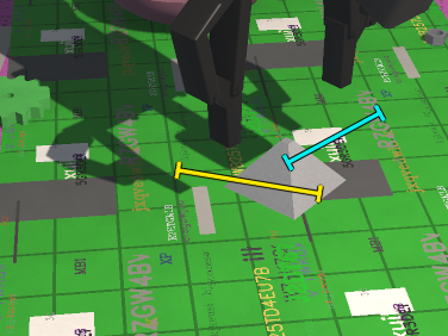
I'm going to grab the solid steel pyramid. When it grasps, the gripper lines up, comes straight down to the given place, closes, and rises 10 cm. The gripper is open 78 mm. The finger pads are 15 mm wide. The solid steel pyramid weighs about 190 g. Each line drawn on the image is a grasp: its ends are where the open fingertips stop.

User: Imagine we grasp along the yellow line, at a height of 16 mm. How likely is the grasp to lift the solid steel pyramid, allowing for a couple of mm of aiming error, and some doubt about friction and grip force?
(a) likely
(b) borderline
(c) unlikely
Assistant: c
